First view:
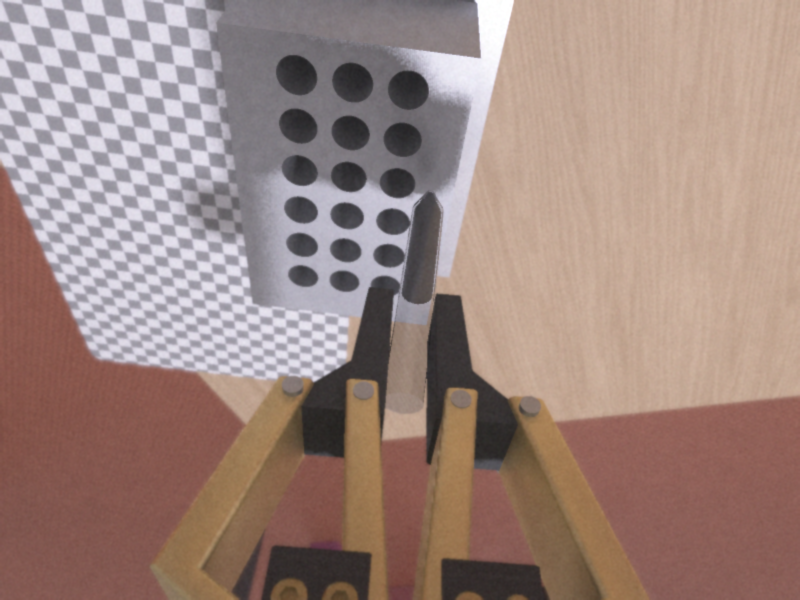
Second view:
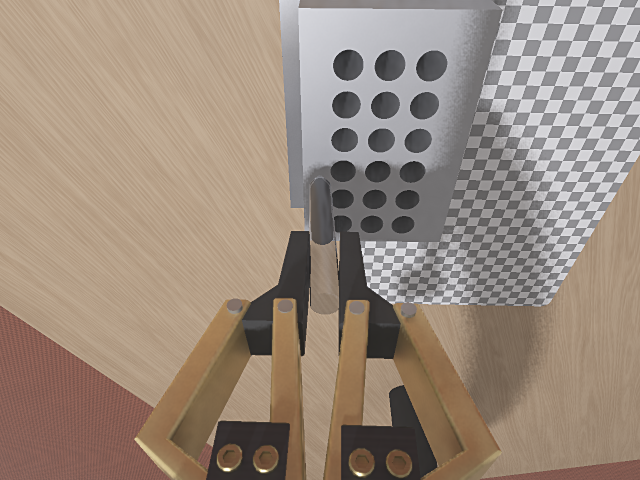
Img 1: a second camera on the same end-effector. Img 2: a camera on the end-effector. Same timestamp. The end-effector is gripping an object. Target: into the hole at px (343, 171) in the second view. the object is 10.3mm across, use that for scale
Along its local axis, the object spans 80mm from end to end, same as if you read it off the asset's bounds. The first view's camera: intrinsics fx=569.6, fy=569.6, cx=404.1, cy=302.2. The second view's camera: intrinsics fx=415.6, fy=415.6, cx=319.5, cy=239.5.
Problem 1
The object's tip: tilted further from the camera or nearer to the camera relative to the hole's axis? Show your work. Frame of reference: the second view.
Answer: Tip at (319, 177)
50 mm back along its center line: (322, 244)
If it were straight, that would be at (317, 250)
The difference has a component of 5.9 px nearer to the camera
At about 1.89 px/mm, that's 5.9 / 1.89 = 3.1 mm
Its rear end leans asin(3.1 / 50) = 4° that way, so its tip points further from the camera
=> further
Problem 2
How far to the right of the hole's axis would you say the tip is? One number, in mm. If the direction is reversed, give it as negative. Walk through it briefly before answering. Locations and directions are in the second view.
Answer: Tip at (319, 177), hole at (343, 171)
Gap along the axis ≈ 4.1 mm
Pushed straight in, it lands at (319, 172)
Its miss has a component of 23.5 px to the left
Scale that way ≈ 2.08 px/mm
Offset = 23.5 / 2.08 = 11.3 mm
=> -11.3
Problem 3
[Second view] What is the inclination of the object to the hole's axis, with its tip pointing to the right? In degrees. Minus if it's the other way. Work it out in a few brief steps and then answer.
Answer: Tip at (319, 177)
50 mm back along its center line: (322, 244)
If it were straight, that would be at (317, 250)
The difference has a component of 5.6 px to the right
At about 2.6 px/mm, that's 5.6 / 2.6 = 2.2 mm
Its rear end leans asin(2.2 / 50) = 3° that way, so its tip points to the left
=> -3
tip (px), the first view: (430, 192)
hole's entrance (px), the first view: (397, 183)
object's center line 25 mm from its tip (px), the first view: (423, 244)
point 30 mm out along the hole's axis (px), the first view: (390, 241)
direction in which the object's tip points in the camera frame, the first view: [0.11, -0.76, 0.64]
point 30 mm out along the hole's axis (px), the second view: (345, 210)
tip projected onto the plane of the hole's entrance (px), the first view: (430, 185)
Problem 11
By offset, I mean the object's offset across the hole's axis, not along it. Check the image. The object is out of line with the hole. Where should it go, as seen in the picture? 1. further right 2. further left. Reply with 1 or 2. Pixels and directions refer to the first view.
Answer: 2
